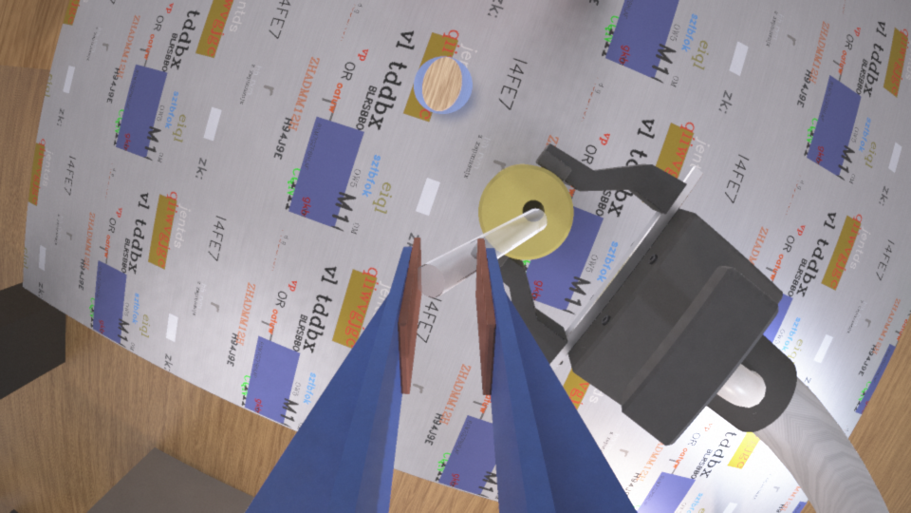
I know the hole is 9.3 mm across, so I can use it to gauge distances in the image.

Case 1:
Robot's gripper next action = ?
Swing the held tube's tail end 23° to the right and 5° toward the top of the picture, pivoting on its tip. Then slide it straight in.
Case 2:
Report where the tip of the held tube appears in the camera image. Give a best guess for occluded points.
(537, 219)
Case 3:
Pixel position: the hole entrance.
(533, 210)
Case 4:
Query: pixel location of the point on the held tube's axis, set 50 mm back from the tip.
(476, 254)
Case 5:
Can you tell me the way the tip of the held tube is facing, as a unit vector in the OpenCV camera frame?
[0.48, -0.26, 0.84]
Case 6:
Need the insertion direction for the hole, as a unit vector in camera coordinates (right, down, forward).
[0.10, -0.19, 0.98]
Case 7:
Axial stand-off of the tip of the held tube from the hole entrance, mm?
Can't tell exactly when looking along the axis: about 21 to 44 mm. A side view would help.
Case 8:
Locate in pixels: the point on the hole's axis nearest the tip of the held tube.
(537, 218)
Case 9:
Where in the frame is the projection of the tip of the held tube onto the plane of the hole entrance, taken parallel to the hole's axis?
(533, 211)
